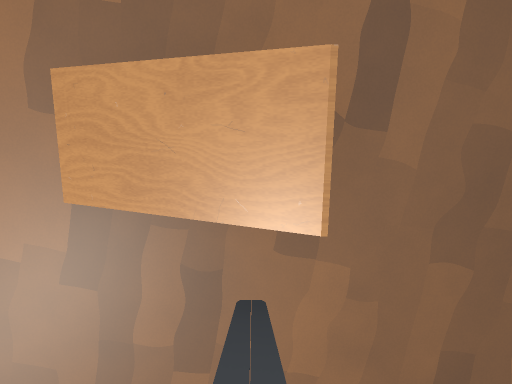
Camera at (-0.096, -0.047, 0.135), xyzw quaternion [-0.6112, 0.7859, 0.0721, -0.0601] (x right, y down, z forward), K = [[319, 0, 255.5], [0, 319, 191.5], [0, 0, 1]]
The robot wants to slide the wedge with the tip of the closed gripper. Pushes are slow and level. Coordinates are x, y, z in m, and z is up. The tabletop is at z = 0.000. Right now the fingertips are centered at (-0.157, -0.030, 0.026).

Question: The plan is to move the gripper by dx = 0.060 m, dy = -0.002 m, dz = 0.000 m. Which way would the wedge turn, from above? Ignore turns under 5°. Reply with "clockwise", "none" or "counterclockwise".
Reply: none
